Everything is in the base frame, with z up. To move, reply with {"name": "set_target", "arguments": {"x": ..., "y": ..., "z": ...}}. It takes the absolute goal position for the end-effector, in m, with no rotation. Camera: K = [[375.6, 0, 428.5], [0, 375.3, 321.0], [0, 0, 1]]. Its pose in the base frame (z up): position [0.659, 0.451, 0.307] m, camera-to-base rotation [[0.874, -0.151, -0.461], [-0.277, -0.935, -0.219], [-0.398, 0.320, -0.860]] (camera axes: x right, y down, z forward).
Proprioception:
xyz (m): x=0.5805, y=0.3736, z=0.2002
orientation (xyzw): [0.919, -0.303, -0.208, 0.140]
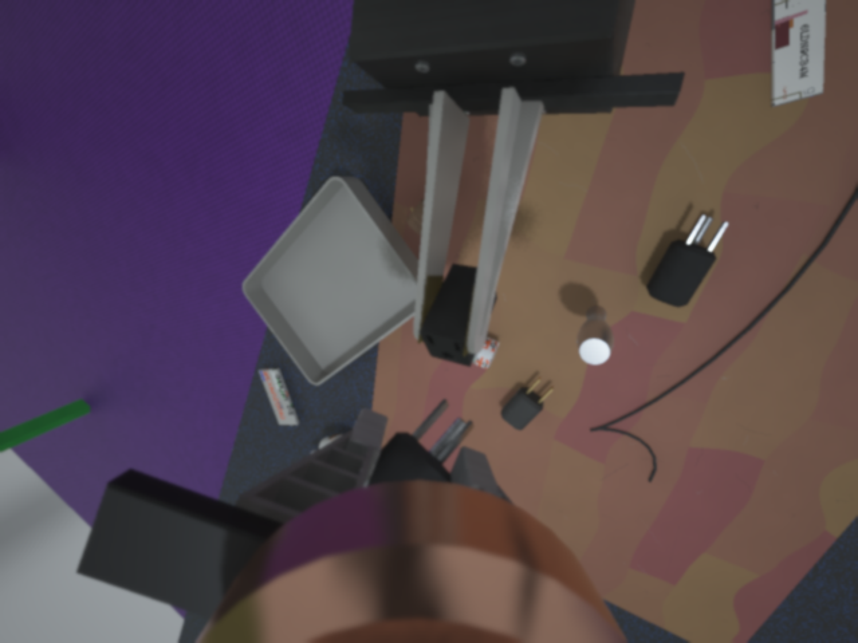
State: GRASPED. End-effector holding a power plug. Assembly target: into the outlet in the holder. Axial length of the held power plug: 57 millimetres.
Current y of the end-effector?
0.3736
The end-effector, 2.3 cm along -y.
{"name": "set_target", "arguments": {"x": 0.5805, "y": 0.3506, "z": 0.2002}}
